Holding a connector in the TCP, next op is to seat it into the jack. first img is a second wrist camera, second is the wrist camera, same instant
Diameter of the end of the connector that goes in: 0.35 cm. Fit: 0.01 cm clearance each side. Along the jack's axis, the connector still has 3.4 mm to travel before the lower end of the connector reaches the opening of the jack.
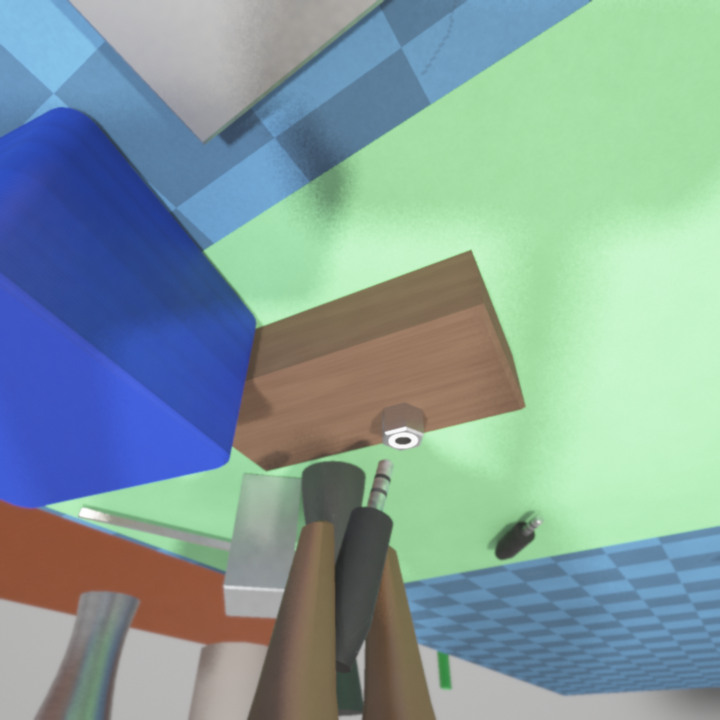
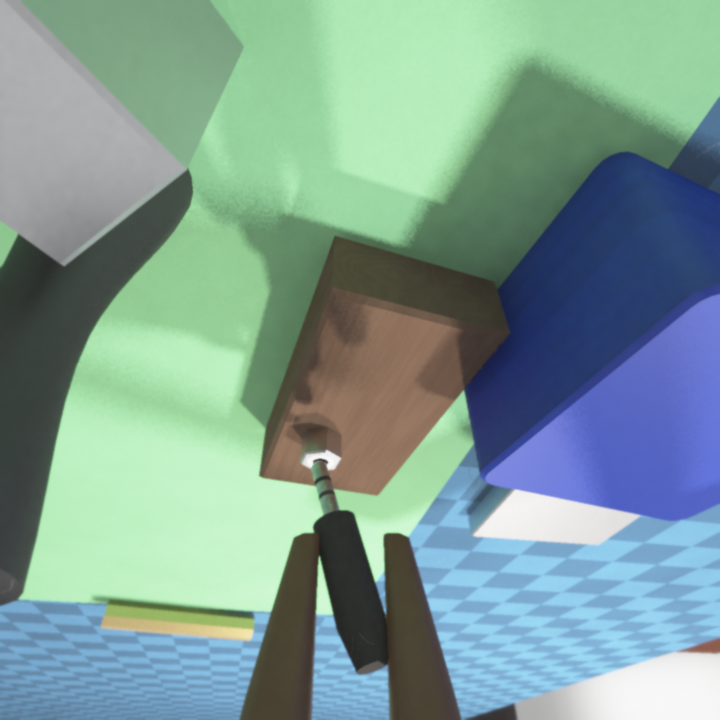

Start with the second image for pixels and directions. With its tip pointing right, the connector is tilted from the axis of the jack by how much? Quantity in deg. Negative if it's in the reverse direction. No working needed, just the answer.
-15

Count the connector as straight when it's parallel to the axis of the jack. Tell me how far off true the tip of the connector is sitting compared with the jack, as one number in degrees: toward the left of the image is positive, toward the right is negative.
15°

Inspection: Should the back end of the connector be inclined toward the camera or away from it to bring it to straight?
The back end should be inclined 6° away from the camera.

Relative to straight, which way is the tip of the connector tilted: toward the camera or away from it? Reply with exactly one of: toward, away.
away

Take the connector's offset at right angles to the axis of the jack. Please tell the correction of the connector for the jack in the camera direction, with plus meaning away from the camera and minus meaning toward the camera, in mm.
+5.0 mm

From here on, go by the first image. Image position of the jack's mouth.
(403, 440)

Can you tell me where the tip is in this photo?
(386, 462)

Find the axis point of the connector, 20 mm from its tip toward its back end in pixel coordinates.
(364, 547)

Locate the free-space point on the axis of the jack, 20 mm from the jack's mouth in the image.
(408, 532)

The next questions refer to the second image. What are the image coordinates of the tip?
(318, 464)

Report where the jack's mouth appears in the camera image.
(320, 462)

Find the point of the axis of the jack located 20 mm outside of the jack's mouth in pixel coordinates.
(315, 549)

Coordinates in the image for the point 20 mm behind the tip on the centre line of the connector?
(341, 550)

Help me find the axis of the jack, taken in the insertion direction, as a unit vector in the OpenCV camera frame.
[-0.01, -0.75, 0.66]

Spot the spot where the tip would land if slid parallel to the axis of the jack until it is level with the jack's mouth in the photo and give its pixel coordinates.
(319, 450)

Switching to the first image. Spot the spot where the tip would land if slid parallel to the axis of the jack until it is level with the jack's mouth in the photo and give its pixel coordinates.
(386, 448)

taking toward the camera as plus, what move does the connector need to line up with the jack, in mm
+3.3 mm
